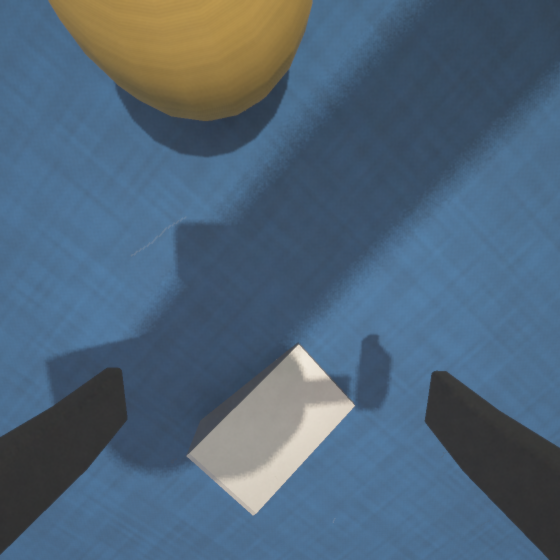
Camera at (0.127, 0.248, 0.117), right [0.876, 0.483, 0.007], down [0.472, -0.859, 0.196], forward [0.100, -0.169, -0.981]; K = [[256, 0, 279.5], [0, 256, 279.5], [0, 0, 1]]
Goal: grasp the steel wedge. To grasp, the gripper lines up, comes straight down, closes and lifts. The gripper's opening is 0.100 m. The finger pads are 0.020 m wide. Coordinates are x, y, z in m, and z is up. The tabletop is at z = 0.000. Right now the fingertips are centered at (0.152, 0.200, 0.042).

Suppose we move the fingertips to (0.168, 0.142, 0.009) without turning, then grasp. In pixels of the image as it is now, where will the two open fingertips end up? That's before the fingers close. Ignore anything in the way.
(148, 457) and (349, 459)

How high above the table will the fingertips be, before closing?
0.009 m

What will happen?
It slips out as the fingers close.

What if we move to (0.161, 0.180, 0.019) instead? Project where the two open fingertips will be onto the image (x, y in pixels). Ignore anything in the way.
(156, 405) and (387, 407)

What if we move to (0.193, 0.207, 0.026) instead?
(249, 398) and (497, 401)

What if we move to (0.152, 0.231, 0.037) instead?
(169, 311) and (475, 315)
